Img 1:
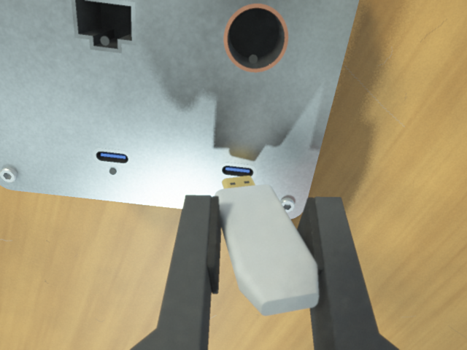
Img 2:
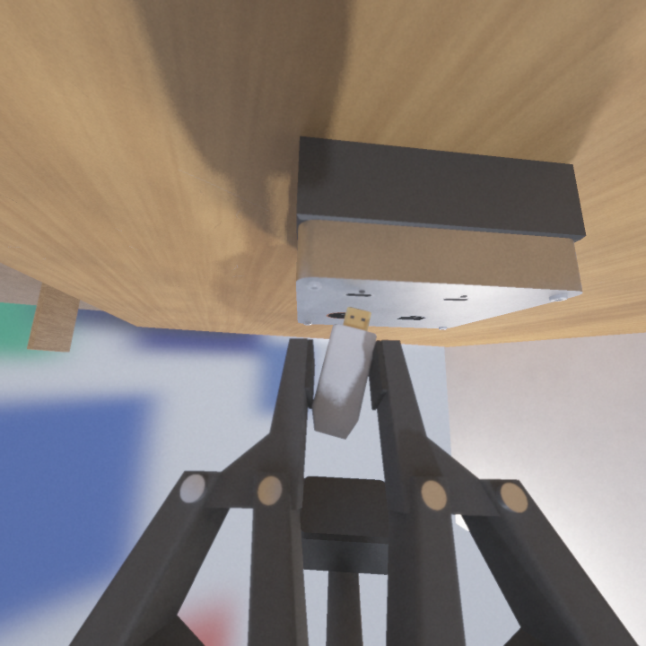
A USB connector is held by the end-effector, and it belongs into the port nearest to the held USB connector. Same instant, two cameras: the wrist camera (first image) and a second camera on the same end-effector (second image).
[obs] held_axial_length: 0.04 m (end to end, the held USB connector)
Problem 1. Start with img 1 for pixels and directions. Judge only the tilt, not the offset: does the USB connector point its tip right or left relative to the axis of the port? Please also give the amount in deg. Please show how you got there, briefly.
Tip at x=236, y=180
30 mm back along its center line: x=271, y=261
If it were straight, that would be at x=234, y=259
The difference has a component of 37.3 px right
At about 5.33 px/mm, that's 37.3 / 5.33 = 7.0 mm
Its rear end leans asin(7.0 / 30) = 13° that way, so its tip points left
Final answer: Left, 13 deg

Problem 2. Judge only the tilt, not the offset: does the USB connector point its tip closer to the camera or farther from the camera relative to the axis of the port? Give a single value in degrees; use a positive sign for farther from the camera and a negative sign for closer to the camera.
-2
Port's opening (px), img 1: x=237, y=171
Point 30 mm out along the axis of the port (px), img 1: x=236, y=242
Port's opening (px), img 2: x=358, y=295
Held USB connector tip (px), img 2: x=359, y=309
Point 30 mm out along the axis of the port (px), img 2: x=359, y=386
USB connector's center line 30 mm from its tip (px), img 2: x=337, y=400
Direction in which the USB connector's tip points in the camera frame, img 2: [0.25, -0.95, 0.20]
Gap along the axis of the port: 5.1 mm
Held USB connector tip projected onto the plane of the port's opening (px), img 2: x=359, y=295
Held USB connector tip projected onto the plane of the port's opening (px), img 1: x=237, y=171
